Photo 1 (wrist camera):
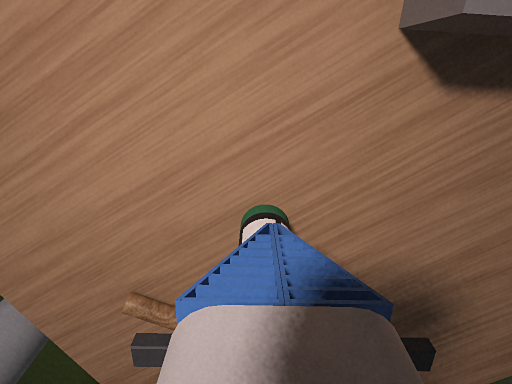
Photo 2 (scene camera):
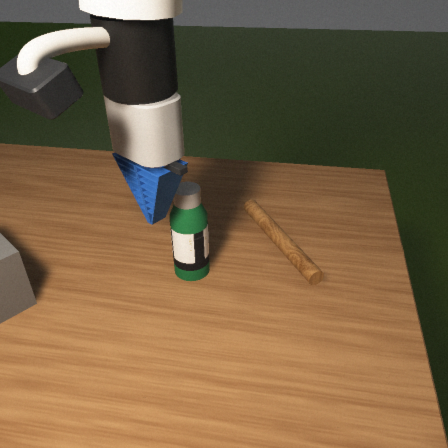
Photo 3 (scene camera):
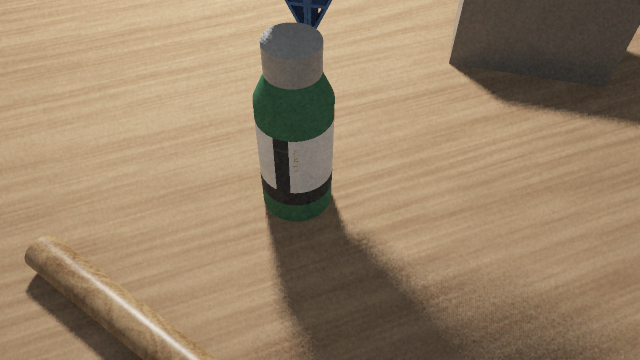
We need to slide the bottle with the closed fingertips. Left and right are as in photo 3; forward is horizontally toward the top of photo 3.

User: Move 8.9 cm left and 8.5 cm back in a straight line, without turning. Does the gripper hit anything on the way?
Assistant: Yes
